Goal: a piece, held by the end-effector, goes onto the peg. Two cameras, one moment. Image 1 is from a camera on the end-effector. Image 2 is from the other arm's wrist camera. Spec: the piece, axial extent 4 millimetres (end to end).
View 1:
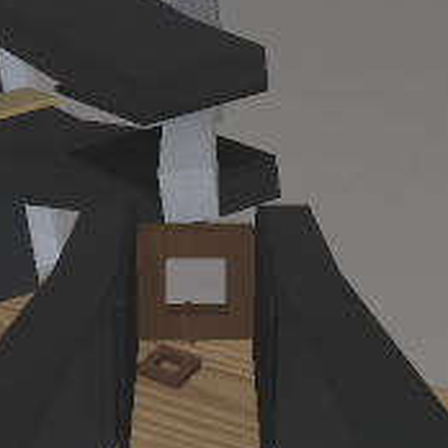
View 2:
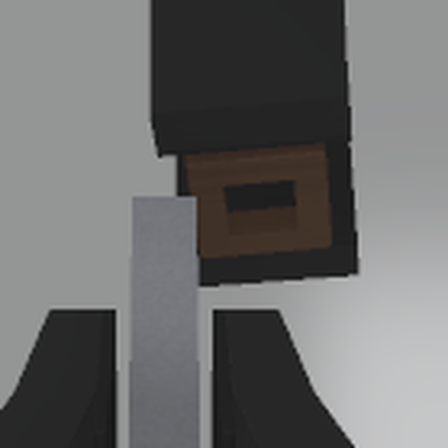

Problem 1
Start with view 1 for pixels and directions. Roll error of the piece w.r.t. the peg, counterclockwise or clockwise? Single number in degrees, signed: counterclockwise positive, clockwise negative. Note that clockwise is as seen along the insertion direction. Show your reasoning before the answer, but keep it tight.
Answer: Across its leading end, its midline runs from (137, 276) to (253, 276)
Matched to the peg, that would run from (138, 283) to (252, 269)
So it's rolled about 7° clockwise
Final answer: -7

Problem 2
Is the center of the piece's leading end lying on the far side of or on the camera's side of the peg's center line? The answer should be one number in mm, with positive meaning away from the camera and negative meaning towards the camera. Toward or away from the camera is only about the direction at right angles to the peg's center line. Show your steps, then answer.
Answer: View 1: leading end at (195, 276), peg at (188, 196)
View 2: leading end at (261, 208), peg at (164, 218)
Let g be the gap along the axis, d the offset away from view 1's camera, and s the offset to the right in view 1
s ≈ 1.1 mm
In view 1 it looks 11.3 mm out along the axis: 0.33 g + 0.94 d - 0.01 s = 11.3
In view 2 it looks 1.2 mm out along the axis: 0.74 g + 0.09 d - 0.67 s = 1.2
Solving: g = 1.2 mm, d = 11.6 mm
Final answer: 11.6
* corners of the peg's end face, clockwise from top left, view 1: (158, 174), (212, 167), (219, 218), (165, 225)
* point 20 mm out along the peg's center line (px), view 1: (187, 249)
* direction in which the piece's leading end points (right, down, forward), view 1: [0.00, -0.40, 0.92]
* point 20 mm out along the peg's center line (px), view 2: (164, 101)
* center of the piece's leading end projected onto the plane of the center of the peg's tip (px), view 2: (261, 215)
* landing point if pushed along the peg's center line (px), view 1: (195, 273)

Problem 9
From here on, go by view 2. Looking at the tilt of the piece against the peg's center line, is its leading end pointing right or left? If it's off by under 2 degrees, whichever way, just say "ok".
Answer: ok

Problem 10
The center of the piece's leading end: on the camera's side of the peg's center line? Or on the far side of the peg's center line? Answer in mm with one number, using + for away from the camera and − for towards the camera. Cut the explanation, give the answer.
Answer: -0.1
